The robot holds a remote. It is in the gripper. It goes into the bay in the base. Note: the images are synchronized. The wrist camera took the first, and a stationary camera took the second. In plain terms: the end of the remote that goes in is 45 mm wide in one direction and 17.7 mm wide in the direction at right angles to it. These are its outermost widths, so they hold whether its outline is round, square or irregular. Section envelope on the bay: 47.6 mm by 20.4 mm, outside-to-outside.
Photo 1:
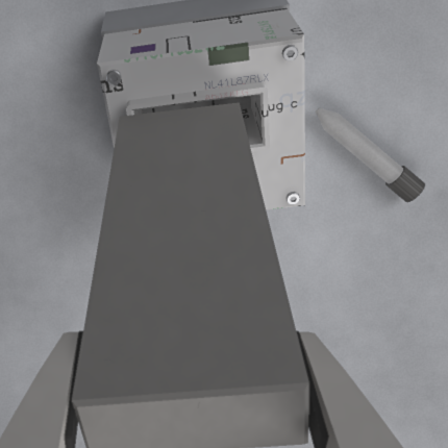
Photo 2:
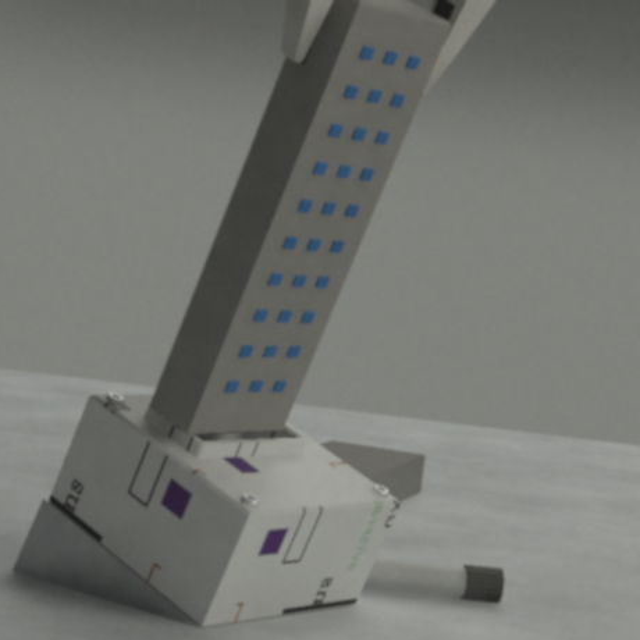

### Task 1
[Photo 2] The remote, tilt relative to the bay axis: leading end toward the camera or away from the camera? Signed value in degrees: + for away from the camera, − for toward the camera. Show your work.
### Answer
If it were straight, the remote would be seen about 71° from end-on
It's seen about 70° from end-on
Its rear end leans 71 - 70 = 1° toward the camera, so its leading end points away from the camera
=> 1
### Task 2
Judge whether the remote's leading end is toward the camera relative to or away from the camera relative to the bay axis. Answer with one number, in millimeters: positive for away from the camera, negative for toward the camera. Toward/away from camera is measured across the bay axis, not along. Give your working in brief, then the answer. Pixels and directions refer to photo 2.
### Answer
Photo 2: leading end at (216, 420), bay at (230, 421)
Photo 1: leading end at (181, 130), bay at (199, 128)
Let g be the gap along the axis, d the offset away from photo 2's camera, and s the offset to the right in photo 2
s ≈ -4.3 mm
In photo 2 it looks -1.3 mm out along the axis: 0.95 g + 0.32 d = -1.3
In photo 1 it looks -6.9 mm across the axis (right is positive): 0.82 d + 0.58 s = -6.9
Solving: g = 0.4 mm, d = -5.4 mm
=> -5.4
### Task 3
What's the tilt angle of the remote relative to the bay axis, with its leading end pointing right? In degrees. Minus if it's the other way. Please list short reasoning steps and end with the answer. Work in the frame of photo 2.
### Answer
Leading end at (216, 420)
50 mm back along its center line: (274, 276)
If it were straight, that would be at (276, 276)
The difference has a component of 1.5 px left
At about 3.3 px/mm, that's 1.5 / 3.3 = 0.5 mm
Its rear end leans asin(0.5 / 50) = 1° that way, so its leading end points right
=> 1
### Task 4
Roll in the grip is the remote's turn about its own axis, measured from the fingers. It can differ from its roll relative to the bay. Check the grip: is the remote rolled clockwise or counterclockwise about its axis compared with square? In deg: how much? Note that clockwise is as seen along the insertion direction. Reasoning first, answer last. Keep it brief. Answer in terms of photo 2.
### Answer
Across its leading end, its midline runs from (199, 408) to (233, 433)
Square in the fingers, that would run from (202, 408) to (230, 433)
So it's rolled about 8° counterclockwise
=> counterclockwise, 8 degrees
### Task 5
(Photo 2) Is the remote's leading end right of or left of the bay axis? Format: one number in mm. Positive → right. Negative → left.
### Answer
-4.3
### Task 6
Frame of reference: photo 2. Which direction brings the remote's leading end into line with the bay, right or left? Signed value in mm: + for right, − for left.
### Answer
4.3
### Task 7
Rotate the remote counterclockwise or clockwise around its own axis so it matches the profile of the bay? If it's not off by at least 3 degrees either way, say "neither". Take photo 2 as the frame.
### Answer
neither
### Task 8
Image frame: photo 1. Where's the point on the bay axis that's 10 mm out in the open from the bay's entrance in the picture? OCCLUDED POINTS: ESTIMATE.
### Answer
(200, 139)
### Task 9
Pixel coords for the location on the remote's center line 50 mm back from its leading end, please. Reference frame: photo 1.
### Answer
(183, 196)
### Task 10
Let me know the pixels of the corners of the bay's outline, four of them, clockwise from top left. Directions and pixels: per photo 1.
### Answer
(133, 111), (260, 94), (262, 144), (141, 159)
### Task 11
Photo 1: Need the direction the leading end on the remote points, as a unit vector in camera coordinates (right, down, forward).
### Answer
[0.02, -0.56, 0.83]
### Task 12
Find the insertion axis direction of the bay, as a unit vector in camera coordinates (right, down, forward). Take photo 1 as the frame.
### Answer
[0.00, -0.56, 0.83]
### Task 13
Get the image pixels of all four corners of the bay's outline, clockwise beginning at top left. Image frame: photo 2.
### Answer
(158, 407), (256, 405), (299, 436), (202, 439)
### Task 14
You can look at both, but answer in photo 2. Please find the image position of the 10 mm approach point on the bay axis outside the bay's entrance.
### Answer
(242, 394)
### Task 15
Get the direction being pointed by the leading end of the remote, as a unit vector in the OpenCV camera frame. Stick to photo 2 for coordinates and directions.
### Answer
[-0.36, 0.89, 0.29]
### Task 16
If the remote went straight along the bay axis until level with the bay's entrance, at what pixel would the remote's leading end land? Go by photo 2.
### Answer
(215, 421)
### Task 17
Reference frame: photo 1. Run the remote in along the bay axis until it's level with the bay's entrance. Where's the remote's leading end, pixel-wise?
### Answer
(181, 129)
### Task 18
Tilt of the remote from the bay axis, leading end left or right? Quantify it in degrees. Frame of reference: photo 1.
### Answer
right, 1 degree
